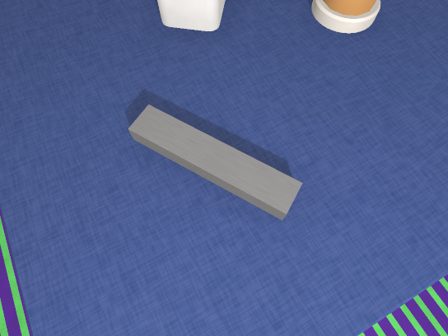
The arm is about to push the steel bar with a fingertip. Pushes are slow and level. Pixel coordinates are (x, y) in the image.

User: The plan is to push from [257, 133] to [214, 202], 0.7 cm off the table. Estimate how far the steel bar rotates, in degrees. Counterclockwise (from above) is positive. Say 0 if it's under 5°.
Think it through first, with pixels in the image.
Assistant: In the image, it goes mostly down.
The center of mass is at [212, 159].
The push's line passes right of the center of mass.
Pushing down, right of the center of mass, turns it clockwise.
Answer: -36
